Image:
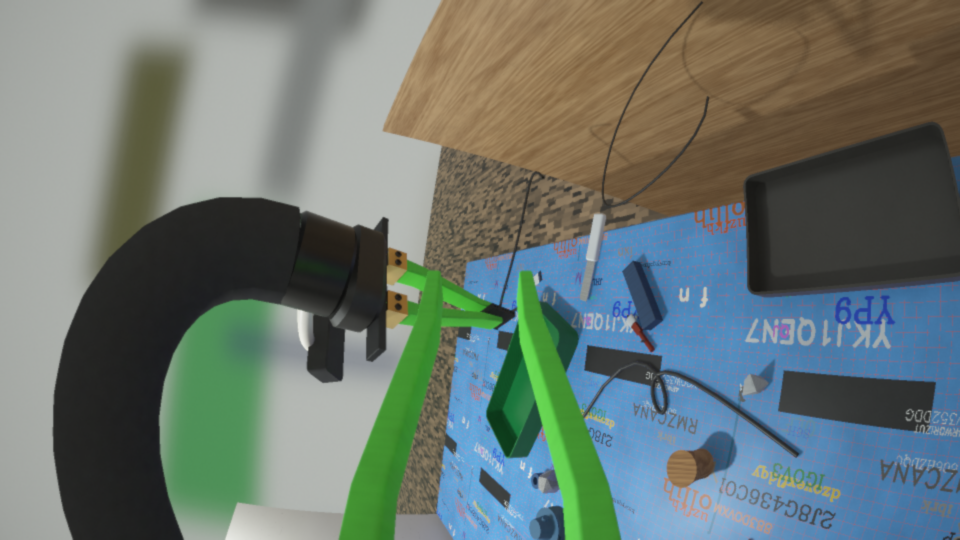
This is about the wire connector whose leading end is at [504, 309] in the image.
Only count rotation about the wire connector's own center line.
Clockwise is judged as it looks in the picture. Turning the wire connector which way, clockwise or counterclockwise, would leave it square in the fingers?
Counterclockwise
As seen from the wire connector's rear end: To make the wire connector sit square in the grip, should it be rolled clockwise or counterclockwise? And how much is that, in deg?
5° clockwise
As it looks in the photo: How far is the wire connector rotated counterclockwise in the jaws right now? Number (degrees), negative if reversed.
-5
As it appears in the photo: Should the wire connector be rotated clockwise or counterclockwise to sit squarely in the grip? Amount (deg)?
5° counterclockwise
